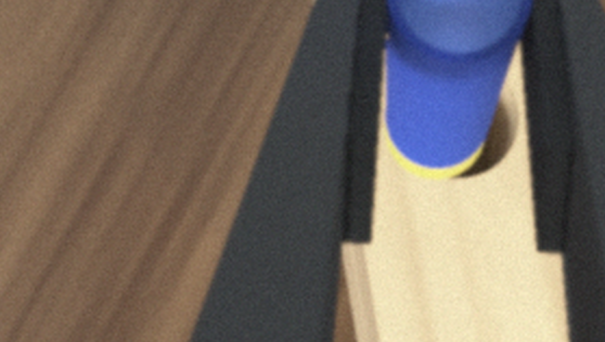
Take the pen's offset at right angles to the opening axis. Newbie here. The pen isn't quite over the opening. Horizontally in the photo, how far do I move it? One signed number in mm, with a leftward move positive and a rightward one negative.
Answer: -4.1 mm

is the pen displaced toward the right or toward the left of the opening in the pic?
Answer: toward the left

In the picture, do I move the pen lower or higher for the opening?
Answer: Move it higher in the picture.

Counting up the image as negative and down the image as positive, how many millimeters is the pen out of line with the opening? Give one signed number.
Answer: +3.7 mm

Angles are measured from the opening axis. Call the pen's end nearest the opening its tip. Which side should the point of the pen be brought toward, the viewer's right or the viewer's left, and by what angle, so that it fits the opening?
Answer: The viewer's left, 3.9°

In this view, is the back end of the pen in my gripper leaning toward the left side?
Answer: Yes
